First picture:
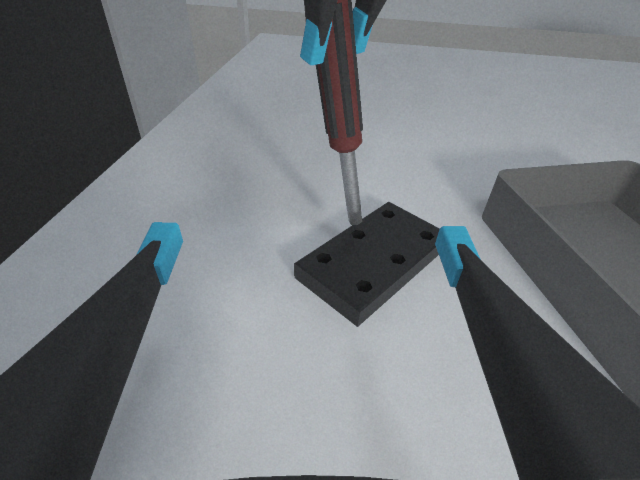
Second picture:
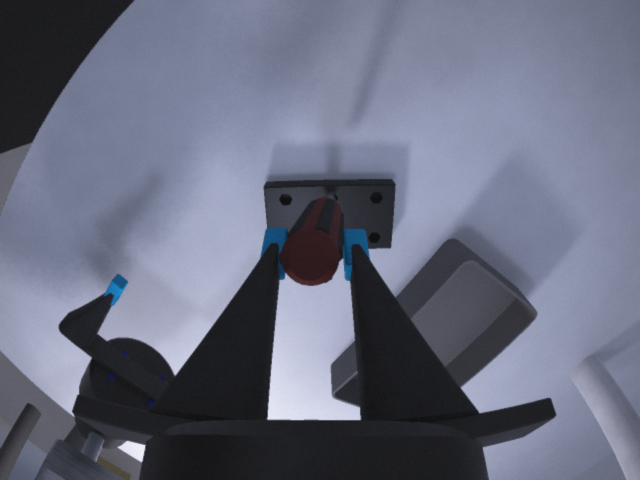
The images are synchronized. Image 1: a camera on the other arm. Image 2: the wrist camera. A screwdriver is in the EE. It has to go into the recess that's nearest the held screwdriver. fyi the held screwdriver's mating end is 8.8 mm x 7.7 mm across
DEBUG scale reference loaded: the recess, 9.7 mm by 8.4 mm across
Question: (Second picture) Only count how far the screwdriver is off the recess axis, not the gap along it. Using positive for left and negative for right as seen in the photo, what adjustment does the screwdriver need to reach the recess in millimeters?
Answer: -1.1 mm
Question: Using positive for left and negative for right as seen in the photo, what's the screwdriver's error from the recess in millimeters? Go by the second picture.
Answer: +1.1 mm
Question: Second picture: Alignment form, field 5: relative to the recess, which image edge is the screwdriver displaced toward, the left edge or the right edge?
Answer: Left edge
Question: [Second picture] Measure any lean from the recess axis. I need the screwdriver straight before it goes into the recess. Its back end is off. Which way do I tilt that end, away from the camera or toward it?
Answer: Away from the camera.
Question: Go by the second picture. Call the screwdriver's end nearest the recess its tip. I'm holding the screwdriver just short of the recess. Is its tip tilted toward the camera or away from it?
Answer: Away from the camera.
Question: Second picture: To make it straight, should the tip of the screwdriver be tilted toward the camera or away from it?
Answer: The tip should be tilted 11° toward the camera.
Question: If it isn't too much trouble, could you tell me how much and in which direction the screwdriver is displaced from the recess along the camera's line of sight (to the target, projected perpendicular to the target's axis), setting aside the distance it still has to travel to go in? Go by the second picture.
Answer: 2.5 mm toward the camera
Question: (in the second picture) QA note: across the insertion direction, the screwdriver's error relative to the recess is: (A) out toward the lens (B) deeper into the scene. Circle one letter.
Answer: A
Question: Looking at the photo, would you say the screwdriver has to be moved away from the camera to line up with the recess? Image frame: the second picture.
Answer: Yes
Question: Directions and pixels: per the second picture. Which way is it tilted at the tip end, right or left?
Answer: right
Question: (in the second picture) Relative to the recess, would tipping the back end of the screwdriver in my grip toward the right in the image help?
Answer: Yes
